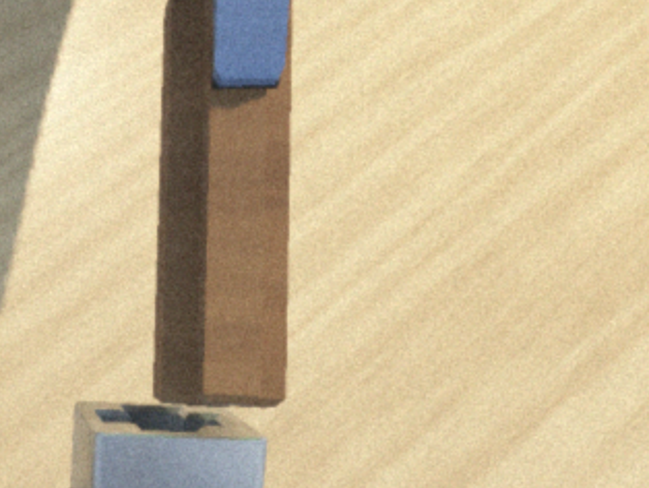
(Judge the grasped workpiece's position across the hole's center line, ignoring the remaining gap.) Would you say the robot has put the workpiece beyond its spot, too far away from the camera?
No
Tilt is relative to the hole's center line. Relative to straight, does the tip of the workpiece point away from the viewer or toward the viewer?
toward
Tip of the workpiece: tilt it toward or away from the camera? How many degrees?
Away, 12°
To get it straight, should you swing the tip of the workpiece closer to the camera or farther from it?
farther
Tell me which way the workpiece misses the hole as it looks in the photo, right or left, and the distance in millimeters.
Right, 8.5 millimeters
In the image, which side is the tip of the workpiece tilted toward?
Right
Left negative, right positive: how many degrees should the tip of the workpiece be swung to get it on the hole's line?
-2°
